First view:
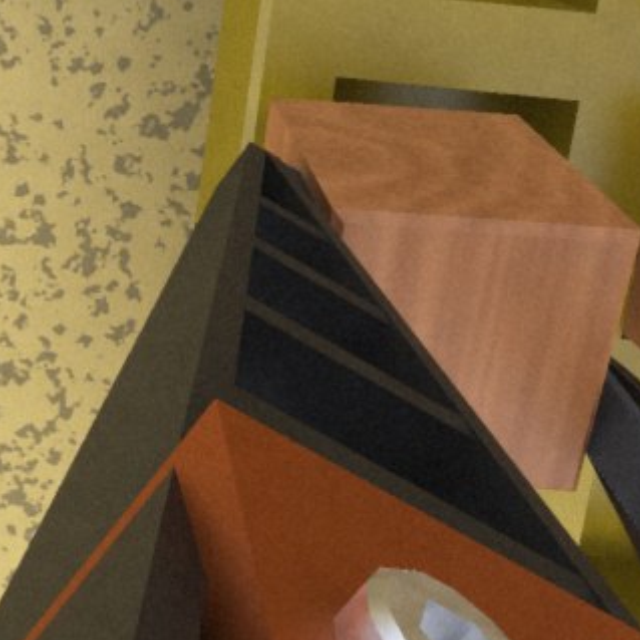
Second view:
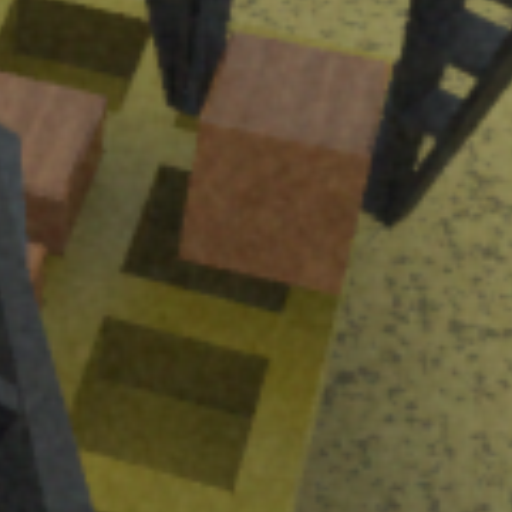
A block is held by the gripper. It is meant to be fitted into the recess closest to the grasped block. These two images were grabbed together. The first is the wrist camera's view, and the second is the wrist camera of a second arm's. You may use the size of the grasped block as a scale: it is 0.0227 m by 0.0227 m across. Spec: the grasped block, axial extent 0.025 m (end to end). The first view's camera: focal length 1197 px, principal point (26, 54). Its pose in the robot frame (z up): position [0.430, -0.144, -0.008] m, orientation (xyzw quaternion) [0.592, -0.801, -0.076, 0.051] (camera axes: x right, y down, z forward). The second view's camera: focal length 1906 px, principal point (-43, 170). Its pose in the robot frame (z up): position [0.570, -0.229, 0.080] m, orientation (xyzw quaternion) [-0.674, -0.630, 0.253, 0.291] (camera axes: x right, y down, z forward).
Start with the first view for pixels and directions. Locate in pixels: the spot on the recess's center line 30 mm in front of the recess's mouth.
(574, 333)
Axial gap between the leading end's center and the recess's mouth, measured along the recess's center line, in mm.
2.7 mm
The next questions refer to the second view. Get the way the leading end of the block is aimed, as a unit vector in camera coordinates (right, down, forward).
[-0.05, 0.79, 0.61]
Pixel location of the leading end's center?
(270, 231)
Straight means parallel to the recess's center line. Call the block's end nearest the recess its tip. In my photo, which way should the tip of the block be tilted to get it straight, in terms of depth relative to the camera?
Away from the camera
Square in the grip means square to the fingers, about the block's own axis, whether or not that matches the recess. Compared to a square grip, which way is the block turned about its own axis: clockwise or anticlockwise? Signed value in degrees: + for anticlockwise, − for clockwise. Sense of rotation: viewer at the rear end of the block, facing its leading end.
27.5
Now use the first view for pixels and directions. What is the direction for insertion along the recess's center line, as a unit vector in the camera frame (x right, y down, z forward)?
[0.01, -0.18, 0.98]
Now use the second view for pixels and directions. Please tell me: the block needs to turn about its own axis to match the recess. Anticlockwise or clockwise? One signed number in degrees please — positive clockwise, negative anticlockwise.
1.4
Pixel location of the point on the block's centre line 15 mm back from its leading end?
(286, 147)
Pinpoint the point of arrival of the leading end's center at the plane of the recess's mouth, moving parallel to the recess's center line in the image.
(267, 244)
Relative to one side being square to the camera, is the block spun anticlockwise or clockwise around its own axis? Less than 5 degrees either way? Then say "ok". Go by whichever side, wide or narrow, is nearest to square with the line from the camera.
ok
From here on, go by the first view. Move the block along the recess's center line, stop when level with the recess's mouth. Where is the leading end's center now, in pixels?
(364, 206)
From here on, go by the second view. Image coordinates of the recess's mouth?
(218, 236)
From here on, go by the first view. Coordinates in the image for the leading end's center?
(371, 215)
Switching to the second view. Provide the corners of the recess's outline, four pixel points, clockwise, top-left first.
(159, 163), (313, 200), (282, 314), (119, 272)
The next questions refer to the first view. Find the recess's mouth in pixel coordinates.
(437, 206)
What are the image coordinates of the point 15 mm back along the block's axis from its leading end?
(420, 293)
